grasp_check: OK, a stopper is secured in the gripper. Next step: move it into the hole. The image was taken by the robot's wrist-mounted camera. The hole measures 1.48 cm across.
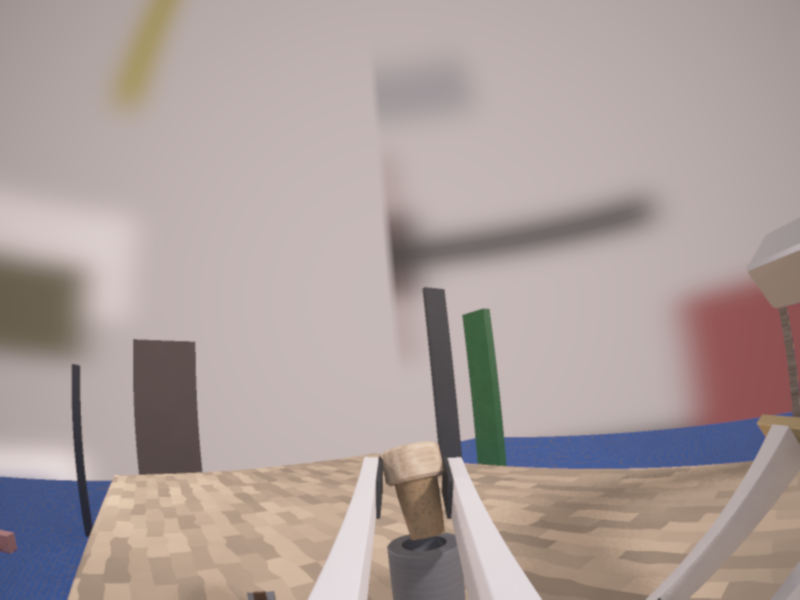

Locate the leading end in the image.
(428, 536)

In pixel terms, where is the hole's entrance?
(424, 543)

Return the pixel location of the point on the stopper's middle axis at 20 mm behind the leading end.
(415, 479)

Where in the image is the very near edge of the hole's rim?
(424, 551)

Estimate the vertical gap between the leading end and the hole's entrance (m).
0.002

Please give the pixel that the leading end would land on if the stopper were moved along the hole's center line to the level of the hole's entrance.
(428, 541)

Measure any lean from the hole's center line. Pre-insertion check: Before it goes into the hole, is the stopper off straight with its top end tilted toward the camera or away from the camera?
Its top end is tilted 16° away from the camera.

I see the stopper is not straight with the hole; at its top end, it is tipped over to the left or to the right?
It is tipped to the left.

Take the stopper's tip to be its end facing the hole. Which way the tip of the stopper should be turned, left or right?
It should be turned to the left.

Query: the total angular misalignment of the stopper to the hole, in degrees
17
